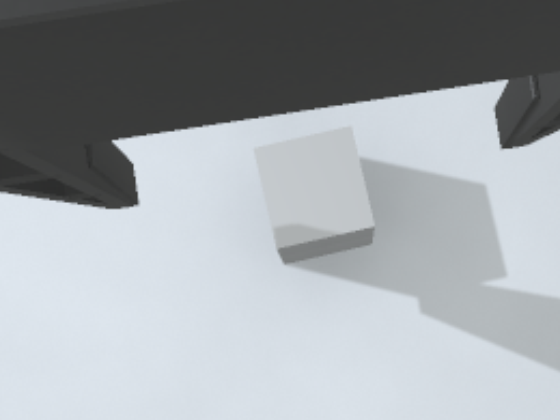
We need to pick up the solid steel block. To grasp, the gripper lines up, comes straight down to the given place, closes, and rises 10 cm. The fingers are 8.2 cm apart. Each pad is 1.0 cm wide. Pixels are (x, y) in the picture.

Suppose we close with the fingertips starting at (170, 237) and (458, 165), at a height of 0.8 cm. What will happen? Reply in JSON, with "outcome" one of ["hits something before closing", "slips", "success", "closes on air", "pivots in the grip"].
{"outcome": "success"}
